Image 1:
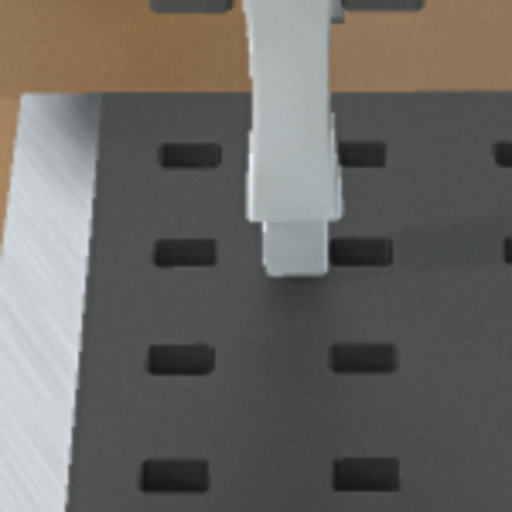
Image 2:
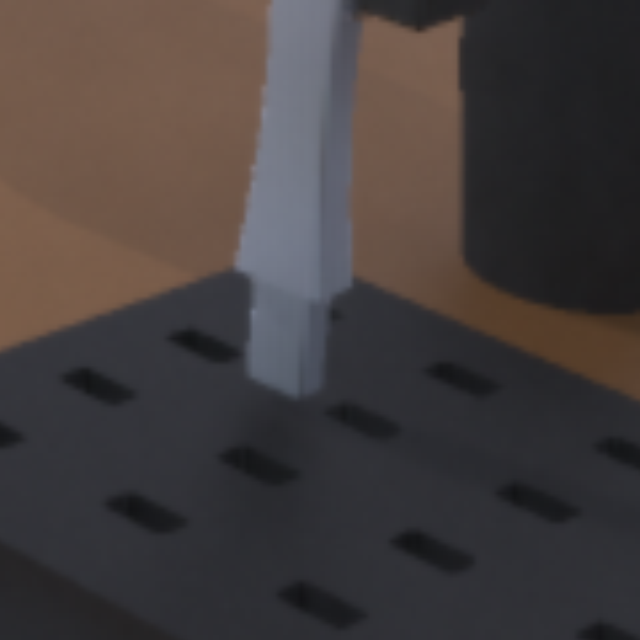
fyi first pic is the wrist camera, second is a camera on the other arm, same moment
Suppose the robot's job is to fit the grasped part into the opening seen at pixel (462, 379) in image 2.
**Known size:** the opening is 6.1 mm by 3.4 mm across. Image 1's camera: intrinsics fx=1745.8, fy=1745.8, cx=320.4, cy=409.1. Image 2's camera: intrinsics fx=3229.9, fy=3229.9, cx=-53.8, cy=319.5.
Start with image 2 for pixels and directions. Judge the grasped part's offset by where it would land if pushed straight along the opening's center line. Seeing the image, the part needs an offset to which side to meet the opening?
The right

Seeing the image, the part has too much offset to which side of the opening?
The left

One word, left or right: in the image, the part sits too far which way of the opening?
left

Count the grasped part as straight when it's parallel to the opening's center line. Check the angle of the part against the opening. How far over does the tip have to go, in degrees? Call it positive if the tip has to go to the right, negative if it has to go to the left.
-2.1°

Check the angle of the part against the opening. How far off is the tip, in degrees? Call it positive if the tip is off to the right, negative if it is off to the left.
+2.1°

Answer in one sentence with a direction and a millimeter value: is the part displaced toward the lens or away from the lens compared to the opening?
It is displaced 9 mm toward the lens.

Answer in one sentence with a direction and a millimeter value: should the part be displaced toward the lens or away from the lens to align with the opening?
It should be displaced 9 mm away from the lens.

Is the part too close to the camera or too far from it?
Too close

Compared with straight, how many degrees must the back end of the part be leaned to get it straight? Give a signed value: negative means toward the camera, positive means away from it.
+2.0°
